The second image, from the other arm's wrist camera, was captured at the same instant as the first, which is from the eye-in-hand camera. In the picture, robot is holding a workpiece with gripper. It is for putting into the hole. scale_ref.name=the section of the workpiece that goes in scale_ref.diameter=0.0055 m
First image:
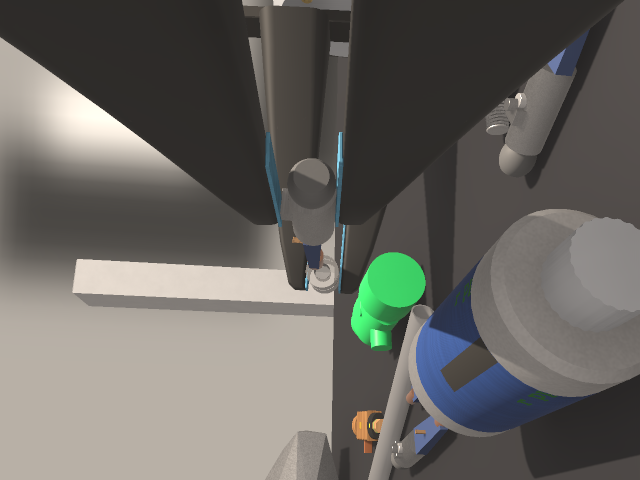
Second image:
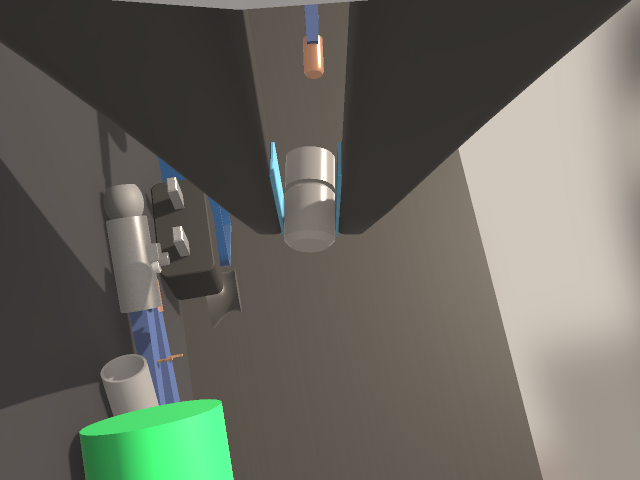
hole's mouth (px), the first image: x=322, y=271
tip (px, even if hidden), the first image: x=315, y=263
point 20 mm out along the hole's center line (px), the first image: x=319, y=263
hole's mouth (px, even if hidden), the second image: x=310, y=158
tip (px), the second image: x=314, y=74
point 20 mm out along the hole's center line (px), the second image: x=310, y=92
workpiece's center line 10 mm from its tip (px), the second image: x=312, y=42
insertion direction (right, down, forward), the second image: [0.00, 0.93, -0.36]
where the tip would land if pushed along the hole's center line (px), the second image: x=313, y=160
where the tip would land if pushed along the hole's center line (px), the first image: x=319, y=273

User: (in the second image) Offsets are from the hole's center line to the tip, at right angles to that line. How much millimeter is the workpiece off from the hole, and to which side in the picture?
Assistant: 0.8 mm to the right

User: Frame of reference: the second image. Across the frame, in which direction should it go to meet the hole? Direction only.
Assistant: left

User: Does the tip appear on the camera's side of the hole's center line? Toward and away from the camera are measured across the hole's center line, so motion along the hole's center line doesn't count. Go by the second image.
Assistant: no

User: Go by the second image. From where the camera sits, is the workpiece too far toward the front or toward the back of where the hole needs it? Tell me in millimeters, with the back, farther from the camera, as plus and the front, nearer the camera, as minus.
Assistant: +1.1 mm

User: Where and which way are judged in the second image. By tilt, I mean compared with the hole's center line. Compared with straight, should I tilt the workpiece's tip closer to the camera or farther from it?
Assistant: Closer to the camera.

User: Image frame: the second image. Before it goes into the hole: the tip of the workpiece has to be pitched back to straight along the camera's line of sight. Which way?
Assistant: Toward the lens

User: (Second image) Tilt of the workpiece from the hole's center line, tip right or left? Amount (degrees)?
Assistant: right, 3°
